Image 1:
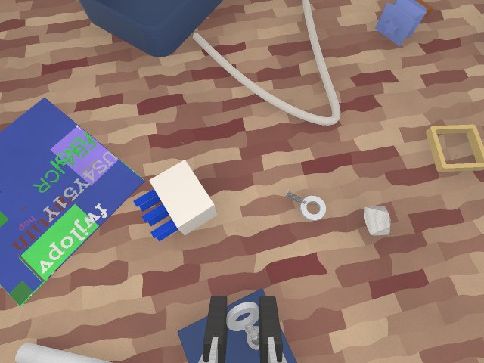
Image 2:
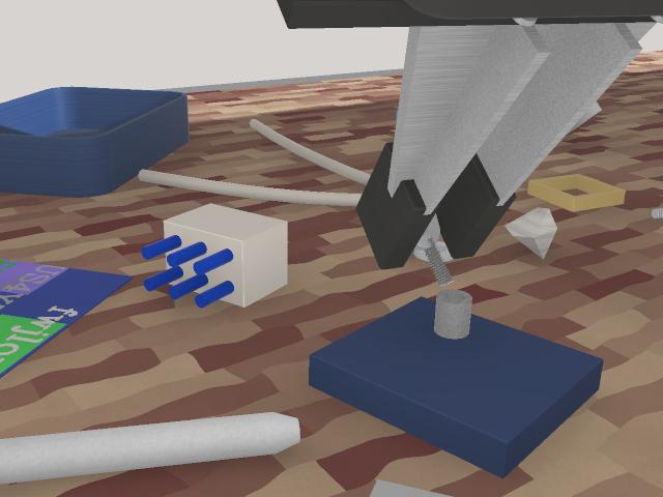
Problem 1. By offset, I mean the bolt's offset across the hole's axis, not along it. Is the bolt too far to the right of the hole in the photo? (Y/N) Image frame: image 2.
N

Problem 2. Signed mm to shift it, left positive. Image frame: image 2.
-2.5 mm

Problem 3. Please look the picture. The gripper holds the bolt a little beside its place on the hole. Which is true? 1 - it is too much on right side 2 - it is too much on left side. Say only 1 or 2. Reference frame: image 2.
2

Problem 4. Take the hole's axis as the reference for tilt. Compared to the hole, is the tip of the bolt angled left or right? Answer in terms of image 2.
Right.

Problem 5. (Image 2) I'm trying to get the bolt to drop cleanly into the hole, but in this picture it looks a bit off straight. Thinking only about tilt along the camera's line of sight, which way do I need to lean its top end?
Toward the camera

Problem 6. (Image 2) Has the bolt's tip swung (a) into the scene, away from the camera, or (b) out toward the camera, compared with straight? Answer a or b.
b

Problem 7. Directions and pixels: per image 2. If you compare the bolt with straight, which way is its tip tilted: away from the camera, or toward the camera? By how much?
Toward the camera, 18 degrees
